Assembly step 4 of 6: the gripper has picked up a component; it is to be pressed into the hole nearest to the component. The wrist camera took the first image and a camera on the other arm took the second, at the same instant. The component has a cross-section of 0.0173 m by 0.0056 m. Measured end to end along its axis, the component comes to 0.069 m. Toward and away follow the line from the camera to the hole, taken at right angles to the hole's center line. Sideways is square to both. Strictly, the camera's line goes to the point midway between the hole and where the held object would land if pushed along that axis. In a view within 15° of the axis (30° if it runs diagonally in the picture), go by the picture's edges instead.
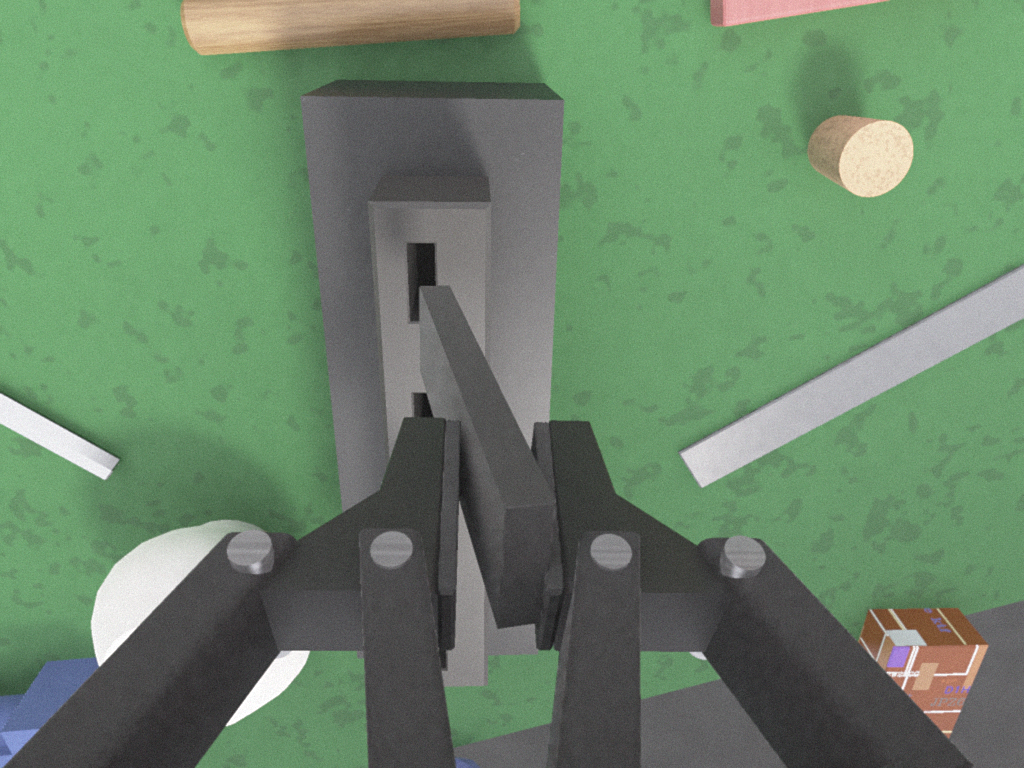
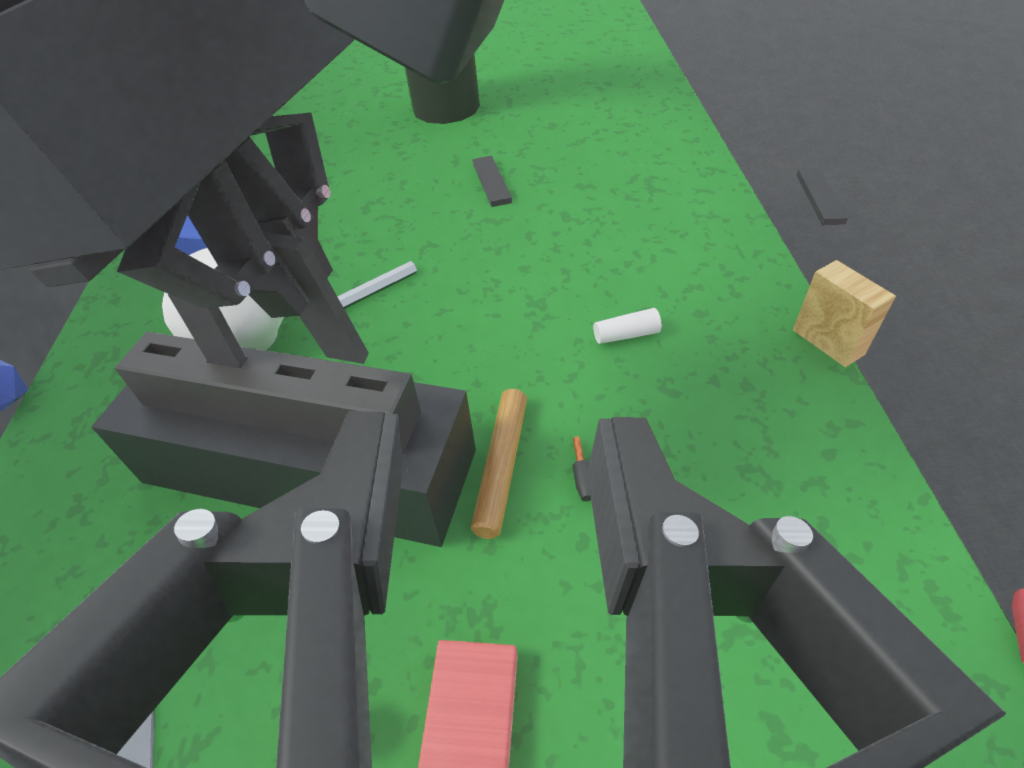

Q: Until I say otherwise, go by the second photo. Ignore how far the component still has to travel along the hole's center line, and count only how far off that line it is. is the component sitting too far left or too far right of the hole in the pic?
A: too far left

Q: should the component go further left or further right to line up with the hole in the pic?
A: further right

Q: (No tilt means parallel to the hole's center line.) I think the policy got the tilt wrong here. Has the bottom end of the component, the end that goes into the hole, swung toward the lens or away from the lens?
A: away

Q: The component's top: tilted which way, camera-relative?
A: Toward the camera.

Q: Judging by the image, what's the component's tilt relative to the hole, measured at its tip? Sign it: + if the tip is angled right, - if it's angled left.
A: 7°

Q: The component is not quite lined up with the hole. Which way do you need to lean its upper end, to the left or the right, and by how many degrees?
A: To the right, 7°

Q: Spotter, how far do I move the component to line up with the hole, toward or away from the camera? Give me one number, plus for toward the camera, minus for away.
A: -2 mm

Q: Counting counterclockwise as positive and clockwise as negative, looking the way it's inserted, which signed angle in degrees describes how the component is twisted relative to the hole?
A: -2°

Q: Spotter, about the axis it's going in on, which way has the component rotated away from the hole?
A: Clockwise

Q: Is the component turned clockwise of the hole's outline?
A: Yes.
